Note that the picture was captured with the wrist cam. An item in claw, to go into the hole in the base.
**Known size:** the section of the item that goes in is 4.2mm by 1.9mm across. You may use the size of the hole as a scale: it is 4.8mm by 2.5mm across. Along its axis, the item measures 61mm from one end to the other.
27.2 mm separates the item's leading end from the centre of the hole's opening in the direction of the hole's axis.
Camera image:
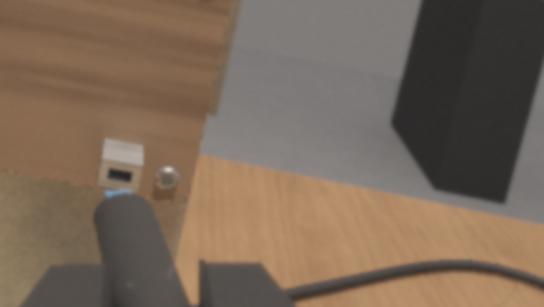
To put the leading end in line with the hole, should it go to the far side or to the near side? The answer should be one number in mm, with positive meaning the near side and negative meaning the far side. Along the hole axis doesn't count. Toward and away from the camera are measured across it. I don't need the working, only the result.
-6.3
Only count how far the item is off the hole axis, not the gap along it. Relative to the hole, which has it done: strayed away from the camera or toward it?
toward
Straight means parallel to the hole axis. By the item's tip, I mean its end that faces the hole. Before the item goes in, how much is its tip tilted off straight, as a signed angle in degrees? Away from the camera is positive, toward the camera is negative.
+4.9°
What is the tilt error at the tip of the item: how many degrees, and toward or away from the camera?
4.9° away from the camera
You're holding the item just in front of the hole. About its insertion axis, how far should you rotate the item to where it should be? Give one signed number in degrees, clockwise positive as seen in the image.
+12.1°
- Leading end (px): x=117, y=195
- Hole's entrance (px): x=119, y=175
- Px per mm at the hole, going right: 5.1
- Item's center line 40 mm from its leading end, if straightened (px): x=108, y=306
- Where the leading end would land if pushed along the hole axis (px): x=121, y=145
